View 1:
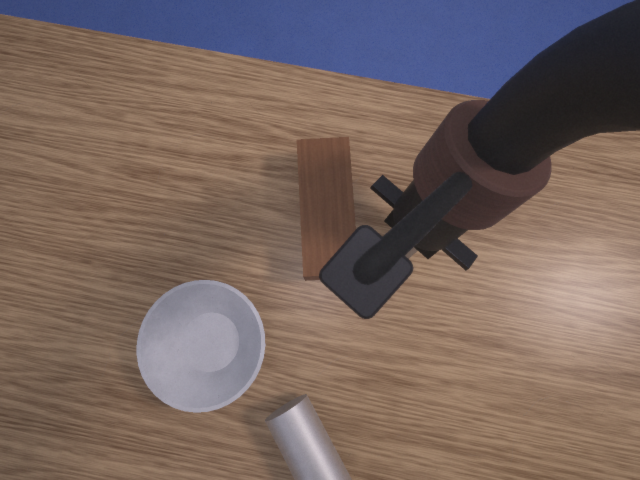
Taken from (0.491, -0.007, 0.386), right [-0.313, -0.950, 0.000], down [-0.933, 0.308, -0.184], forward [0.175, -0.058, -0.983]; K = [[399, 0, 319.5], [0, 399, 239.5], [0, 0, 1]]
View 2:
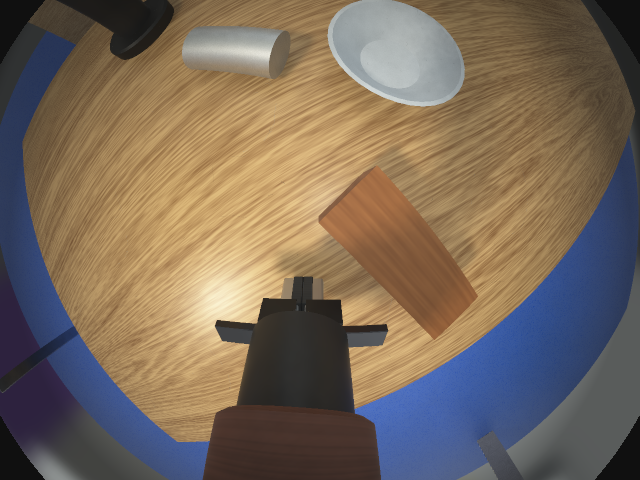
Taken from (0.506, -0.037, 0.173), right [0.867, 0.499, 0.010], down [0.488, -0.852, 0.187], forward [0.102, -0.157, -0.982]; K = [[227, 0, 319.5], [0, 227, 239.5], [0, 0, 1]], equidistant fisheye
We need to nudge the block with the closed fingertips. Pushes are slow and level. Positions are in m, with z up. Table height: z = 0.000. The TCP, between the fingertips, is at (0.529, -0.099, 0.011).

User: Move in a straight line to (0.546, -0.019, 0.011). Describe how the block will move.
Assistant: It slides, and turns clockwise by about 40° (seen from above).
